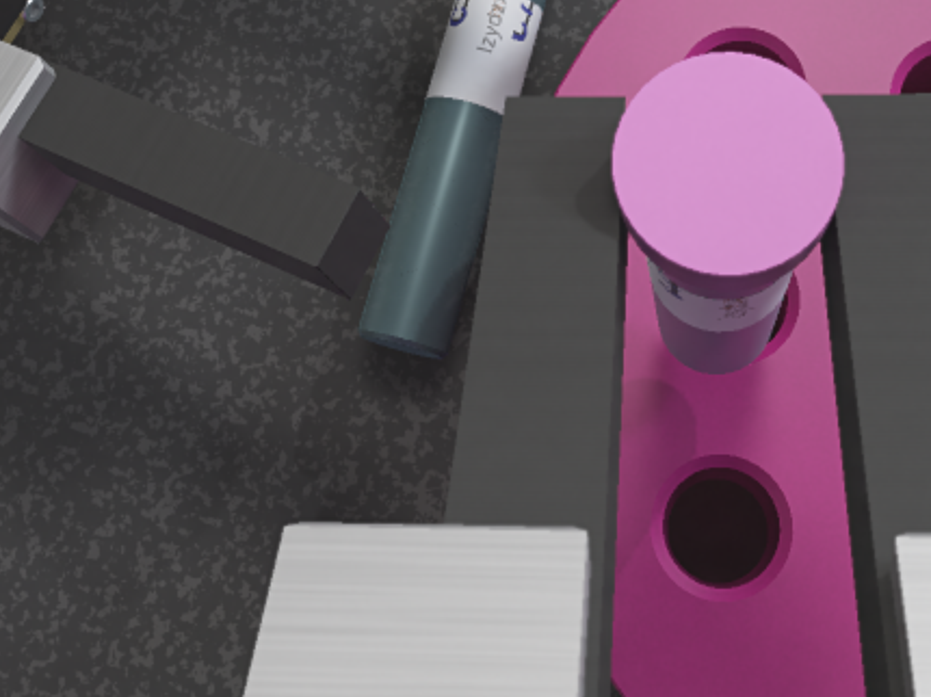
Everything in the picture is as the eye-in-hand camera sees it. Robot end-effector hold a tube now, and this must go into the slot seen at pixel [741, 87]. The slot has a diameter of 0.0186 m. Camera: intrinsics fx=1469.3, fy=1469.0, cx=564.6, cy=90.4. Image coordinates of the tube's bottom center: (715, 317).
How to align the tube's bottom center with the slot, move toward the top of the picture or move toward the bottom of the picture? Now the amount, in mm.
41.3 mm up
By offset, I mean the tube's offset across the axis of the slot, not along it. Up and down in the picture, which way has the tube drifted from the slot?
Down
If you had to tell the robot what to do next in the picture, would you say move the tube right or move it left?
I'd say move it right.
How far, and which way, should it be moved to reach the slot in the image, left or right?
5.9 mm right
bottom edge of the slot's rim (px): (743, 139)
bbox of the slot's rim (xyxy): [687, 37, 795, 139]
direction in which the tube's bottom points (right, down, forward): [0.09, 0.30, 0.95]
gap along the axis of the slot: 12.0 mm
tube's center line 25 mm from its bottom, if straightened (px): (717, 290)
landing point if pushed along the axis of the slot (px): (714, 328)
